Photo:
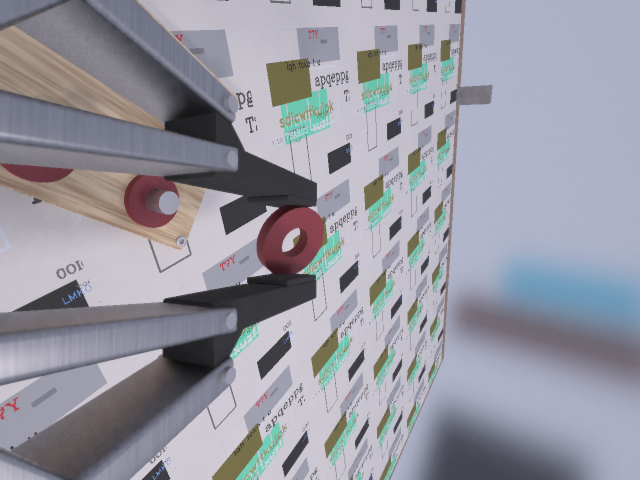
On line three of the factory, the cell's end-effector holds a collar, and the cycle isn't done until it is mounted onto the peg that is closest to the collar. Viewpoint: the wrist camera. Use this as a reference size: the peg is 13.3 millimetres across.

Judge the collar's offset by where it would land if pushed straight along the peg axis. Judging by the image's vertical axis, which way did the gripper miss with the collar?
Down

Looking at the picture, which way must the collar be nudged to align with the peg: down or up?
Up

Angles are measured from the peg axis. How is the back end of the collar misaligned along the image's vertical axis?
Tilted down

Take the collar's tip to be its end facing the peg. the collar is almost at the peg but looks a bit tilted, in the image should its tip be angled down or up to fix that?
its tip should be angled down.

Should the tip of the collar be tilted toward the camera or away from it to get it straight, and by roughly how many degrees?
Toward the camera, 12°
